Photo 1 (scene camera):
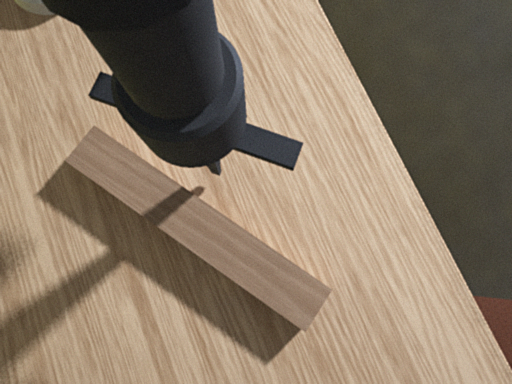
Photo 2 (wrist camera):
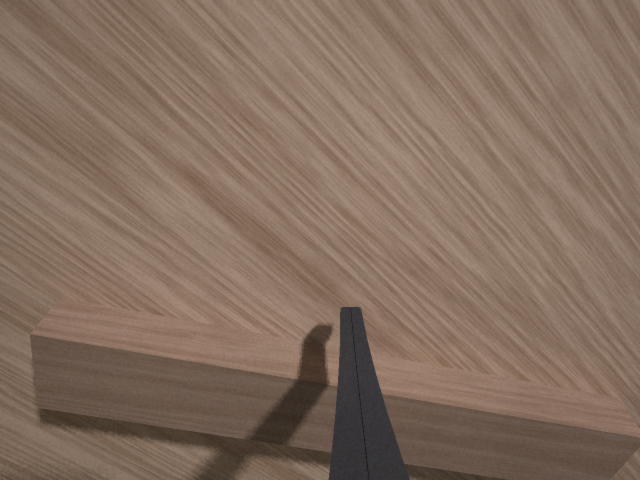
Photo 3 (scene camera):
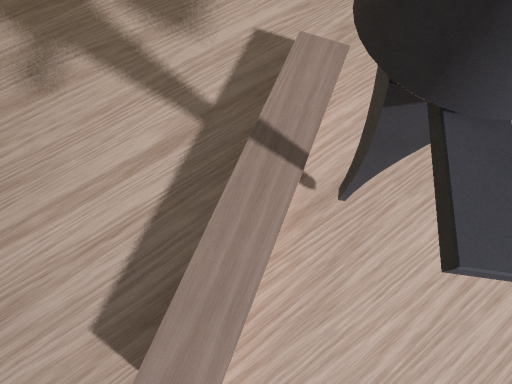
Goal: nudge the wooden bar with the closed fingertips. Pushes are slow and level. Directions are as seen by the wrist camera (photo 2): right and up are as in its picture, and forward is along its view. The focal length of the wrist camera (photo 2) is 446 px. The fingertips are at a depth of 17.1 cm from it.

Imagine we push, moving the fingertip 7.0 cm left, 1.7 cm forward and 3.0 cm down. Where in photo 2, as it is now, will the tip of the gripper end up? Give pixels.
(182, 375)

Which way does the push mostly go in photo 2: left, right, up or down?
left

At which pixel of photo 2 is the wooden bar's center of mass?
(348, 402)

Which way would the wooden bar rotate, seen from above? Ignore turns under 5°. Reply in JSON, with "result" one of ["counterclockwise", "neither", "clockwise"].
{"result": "counterclockwise"}
